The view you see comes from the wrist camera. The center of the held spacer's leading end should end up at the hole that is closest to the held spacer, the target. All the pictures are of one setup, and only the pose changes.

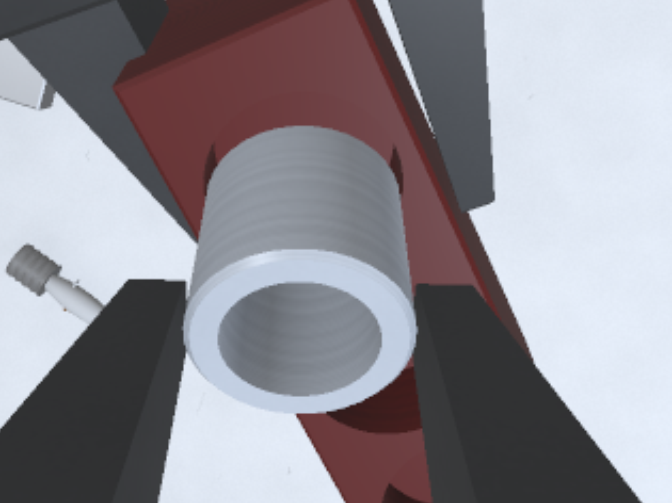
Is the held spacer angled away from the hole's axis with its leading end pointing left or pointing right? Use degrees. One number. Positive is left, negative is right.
-1
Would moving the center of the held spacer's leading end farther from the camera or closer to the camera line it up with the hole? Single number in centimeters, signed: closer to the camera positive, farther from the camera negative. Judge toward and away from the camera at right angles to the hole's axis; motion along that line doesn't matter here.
0.00
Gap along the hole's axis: 0.60 cm

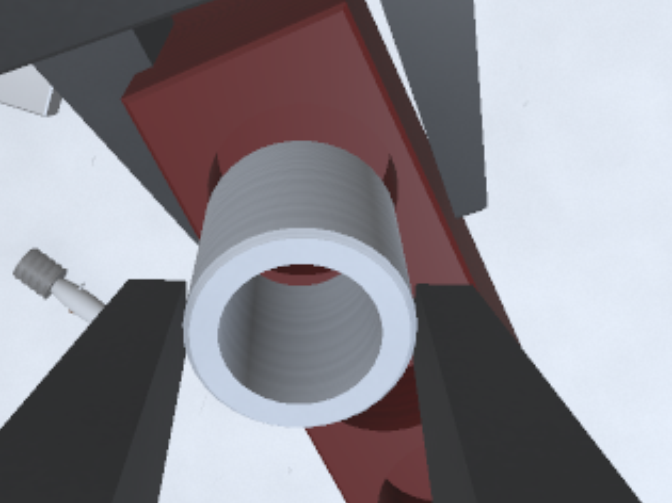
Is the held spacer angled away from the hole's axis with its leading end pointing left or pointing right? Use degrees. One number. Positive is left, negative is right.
0
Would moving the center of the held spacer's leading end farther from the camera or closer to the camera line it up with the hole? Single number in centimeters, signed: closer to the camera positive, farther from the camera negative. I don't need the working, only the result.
0.00
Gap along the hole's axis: 1.08 cm

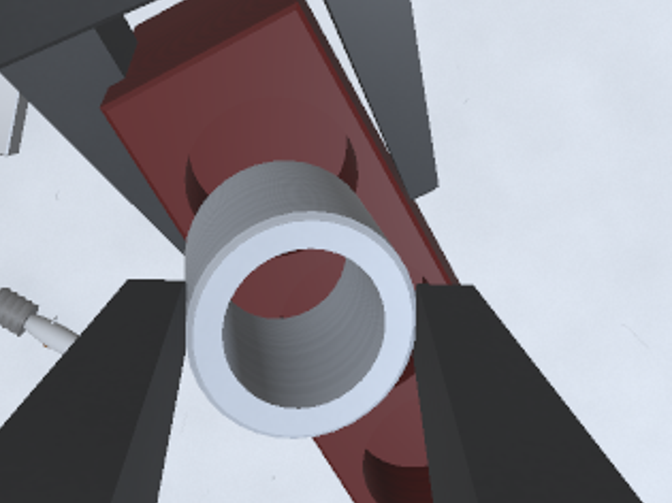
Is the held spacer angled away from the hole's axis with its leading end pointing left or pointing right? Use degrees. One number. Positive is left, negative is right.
4
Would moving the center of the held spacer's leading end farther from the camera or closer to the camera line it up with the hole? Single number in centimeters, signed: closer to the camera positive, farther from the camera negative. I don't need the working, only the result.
0.06
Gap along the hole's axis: 2.45 cm
